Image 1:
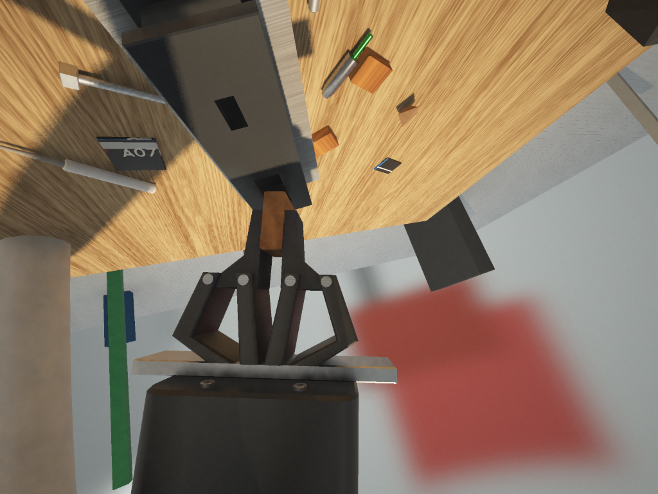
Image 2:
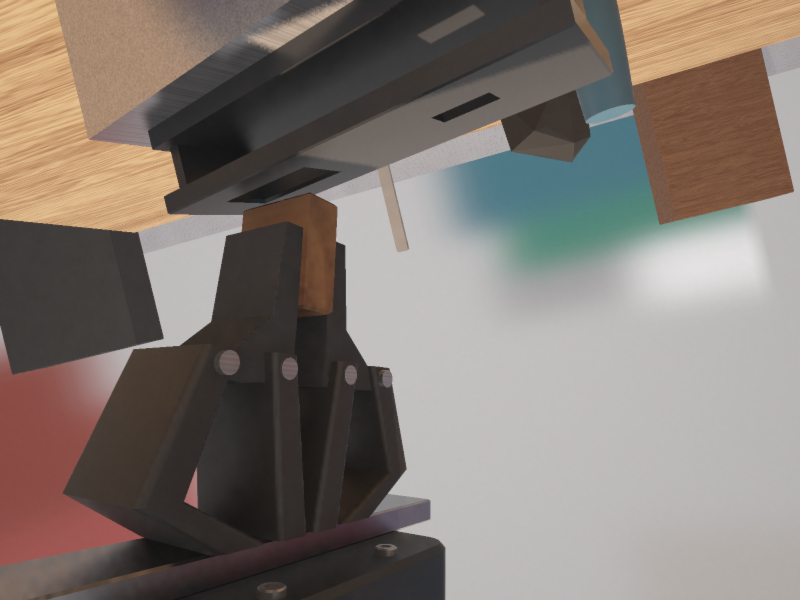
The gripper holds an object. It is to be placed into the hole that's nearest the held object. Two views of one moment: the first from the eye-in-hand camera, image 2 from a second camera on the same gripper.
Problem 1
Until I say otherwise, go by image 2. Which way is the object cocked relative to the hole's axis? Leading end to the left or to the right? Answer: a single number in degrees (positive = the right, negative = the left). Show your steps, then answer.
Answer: Leading end at (289,206)
10 mm back along its center line: (287,245)
If it were straight, that would be at (299,246)
The difference has a component of 11.6 px to the left
At about 4.13 px/mm, that's 11.6 / 4.13 = 2.8 mm
Its tail end leans asin(2.8 / 10) = 16° that way, so its leading end points to the right
So: 16
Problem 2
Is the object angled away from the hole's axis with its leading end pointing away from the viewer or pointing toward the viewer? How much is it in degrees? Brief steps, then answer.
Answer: If it were straight, the object would be seen about 78° from end-on
It's seen about 69° from end-on
Its tail end leans 78 - 69 = 9° toward the viewer, so its leading end points away from the viewer
So: away, 9°
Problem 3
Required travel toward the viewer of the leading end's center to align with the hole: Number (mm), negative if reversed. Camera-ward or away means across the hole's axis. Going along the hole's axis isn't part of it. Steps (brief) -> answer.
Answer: Image 2: leading end at (289,206), hole at (283,187)
Image 1: leading end at (280,199), hole at (273,192)
Let g be the gap along the axis, d the offset away from image 2's camera, and s the offset to the right in image 2
s ≈ 0.5 mm
In image 2 it looks 4.9 mm out along the axis: 0.97 g + 0.24 d = 4.9
In image 1 it looks 2.3 mm across the axis (right is positive): 0.83 d + 0.56 s = 2.3
Solving: g = 4.4 mm, d = 2.4 mm
So: 2.4
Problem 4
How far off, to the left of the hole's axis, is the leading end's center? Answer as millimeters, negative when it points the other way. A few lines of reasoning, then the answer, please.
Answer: Leading end at (289,206), hole at (283,187)
Gap along the axis ≈ 4.5 mm
Pushed straight in, it lands at (285,189)
Its miss has a component of 2.0 px to the right
Scale that way ≈ 4.14 px/mm
Offset = 2.0 / 4.14 = 0.5 mm
So: -0.5
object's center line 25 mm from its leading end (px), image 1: (277,249)
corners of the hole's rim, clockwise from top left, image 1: (253,182), (279,175), (290,200), (269,206)
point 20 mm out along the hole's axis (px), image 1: (282,227)
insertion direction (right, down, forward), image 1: [-0.29, -0.91, 0.30]
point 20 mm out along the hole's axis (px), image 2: (302,267)
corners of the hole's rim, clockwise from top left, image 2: (230,201), (304,168), (336,172), (265,202)
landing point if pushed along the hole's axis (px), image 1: (278,192)
